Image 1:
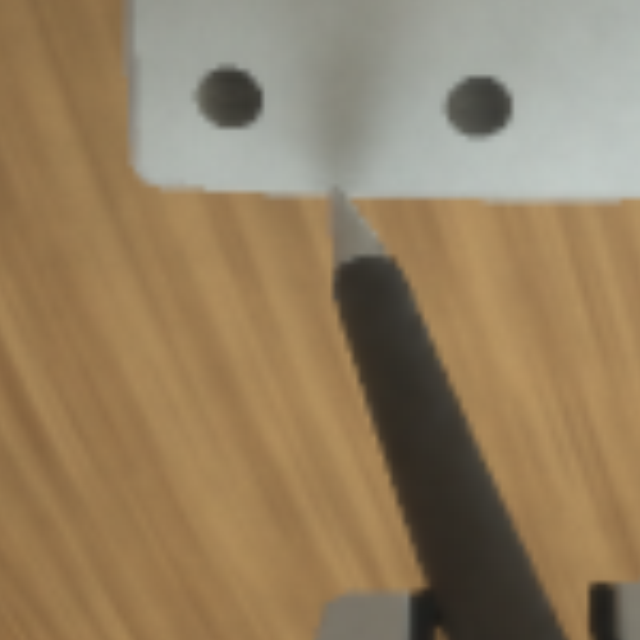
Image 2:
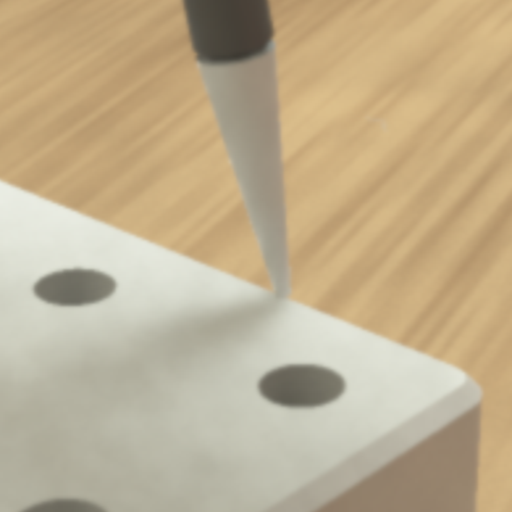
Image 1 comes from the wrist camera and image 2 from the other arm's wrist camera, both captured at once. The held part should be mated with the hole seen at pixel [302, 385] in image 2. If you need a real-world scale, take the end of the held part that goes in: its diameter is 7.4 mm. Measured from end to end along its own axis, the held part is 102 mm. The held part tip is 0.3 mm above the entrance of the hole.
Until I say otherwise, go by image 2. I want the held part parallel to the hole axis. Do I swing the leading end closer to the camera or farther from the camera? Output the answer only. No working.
farther
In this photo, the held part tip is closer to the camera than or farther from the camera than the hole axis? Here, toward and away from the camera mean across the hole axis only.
farther
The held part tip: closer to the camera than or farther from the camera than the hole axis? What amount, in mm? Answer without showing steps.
17 mm farther
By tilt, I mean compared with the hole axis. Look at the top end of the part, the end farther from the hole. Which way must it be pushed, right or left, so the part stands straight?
Right
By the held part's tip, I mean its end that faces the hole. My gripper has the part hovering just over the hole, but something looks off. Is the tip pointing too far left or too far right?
Too far right.
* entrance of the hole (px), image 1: (229, 98)
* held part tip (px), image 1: (336, 191)
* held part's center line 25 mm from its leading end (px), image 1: (368, 283)
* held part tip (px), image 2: (283, 294)
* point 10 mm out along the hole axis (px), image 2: (303, 285)
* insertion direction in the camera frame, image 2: [-0.06, 0.93, 0.36]
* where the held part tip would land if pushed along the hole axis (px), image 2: (283, 297)
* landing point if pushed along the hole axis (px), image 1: (336, 190)
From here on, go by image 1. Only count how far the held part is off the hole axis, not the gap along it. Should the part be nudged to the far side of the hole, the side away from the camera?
No
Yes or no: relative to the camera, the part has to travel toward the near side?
Yes
